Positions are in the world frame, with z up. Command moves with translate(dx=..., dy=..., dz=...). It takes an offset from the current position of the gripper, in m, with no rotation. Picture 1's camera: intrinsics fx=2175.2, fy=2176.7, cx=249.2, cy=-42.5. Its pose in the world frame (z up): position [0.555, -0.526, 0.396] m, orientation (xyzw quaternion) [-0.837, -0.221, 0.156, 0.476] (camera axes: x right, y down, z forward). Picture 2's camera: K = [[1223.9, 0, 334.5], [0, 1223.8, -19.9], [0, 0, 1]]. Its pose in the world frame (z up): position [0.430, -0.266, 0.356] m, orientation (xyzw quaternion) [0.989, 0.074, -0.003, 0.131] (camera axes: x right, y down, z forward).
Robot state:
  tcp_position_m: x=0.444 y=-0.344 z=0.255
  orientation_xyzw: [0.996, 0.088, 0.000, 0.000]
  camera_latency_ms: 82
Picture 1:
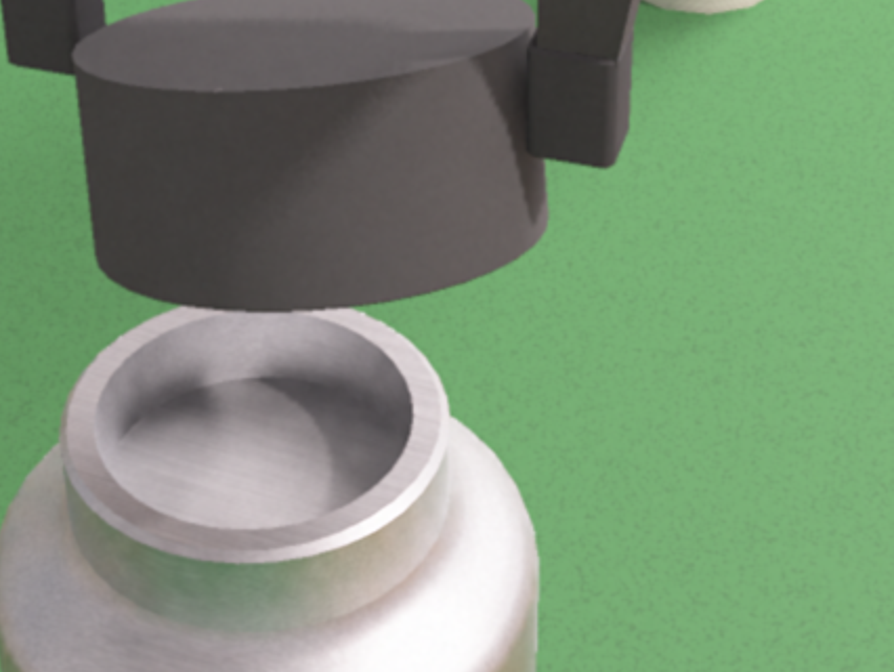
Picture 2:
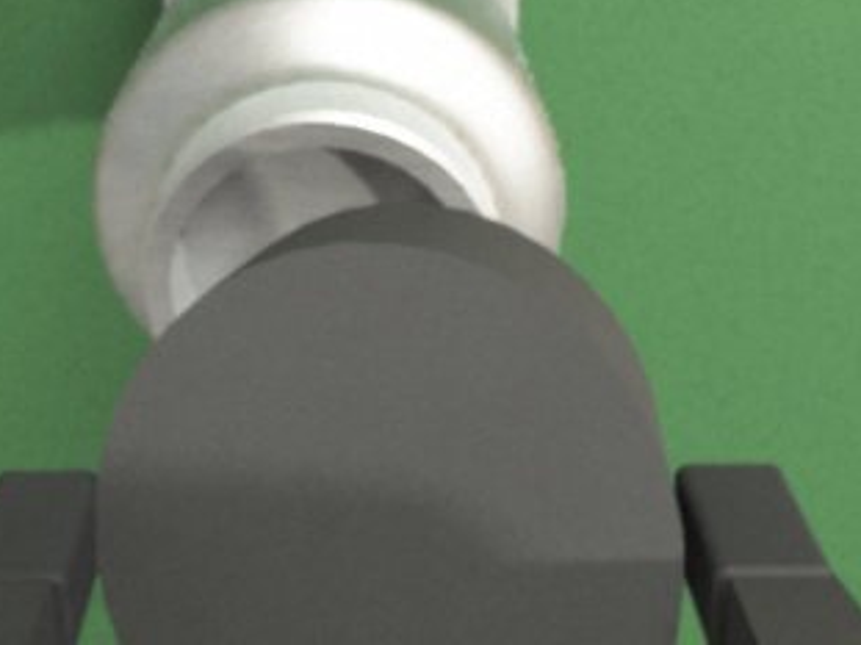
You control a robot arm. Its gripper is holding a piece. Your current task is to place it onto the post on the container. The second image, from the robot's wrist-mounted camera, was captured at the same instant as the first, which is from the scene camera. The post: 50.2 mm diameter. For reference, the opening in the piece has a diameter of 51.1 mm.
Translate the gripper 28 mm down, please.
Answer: translate(dx=0.000, dy=0.000, dz=-0.028)
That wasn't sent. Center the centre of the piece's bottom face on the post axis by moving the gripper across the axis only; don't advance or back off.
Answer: translate(dx=-0.011, dy=0.000, dz=0.000)
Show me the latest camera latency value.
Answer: 82 ms
